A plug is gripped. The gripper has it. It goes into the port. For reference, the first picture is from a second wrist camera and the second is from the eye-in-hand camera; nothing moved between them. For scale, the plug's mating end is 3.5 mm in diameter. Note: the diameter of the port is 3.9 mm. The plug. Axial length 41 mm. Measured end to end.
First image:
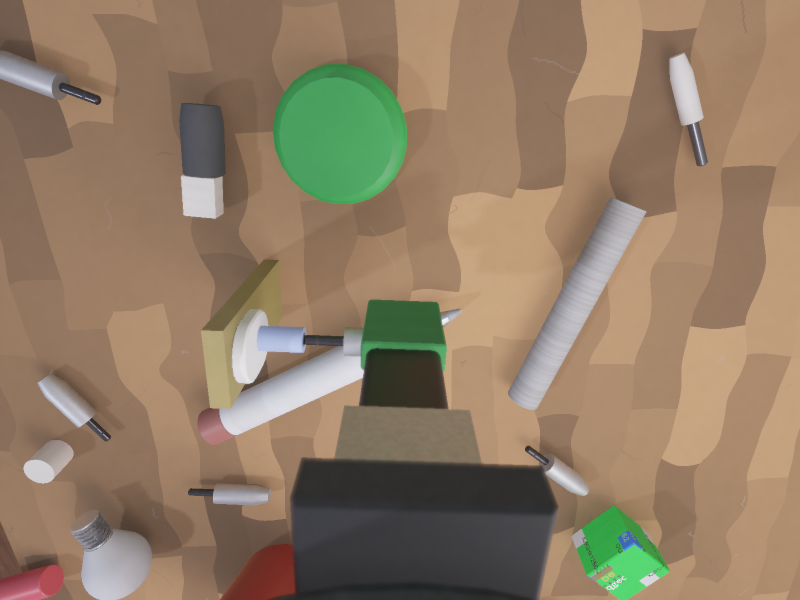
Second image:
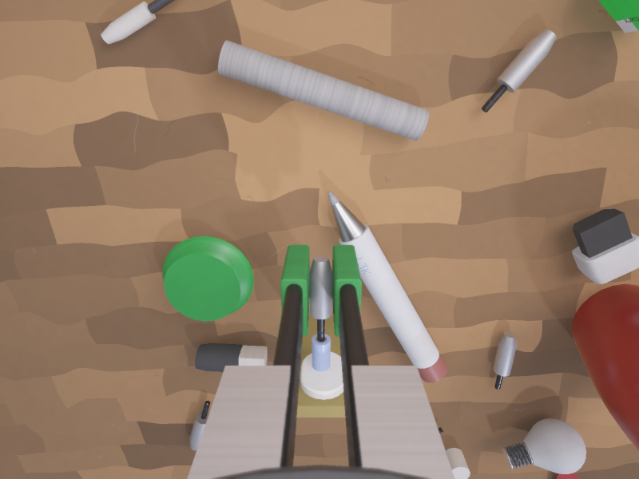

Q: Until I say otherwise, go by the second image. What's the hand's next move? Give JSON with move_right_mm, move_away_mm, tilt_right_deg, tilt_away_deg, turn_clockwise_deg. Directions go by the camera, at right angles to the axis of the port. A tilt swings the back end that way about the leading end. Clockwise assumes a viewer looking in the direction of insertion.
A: {"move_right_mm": 0.0, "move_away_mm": 0.0, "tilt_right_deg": 0, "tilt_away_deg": 0, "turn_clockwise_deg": 0}
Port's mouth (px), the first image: (304,339)
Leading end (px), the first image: (304,339)
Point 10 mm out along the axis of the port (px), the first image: (333,341)
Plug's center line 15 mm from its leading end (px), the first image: (347,341)
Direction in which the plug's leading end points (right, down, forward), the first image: [-1.00, -0.04, -0.02]
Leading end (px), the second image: (321,338)
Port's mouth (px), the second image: (321,339)
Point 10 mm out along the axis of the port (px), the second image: (321,320)
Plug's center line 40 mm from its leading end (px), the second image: (321,261)
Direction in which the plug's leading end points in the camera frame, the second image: [0.00, 0.93, 0.36]
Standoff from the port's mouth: 0.2 mm
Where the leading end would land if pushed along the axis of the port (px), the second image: (321,339)
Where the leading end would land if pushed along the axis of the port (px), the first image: (304,339)
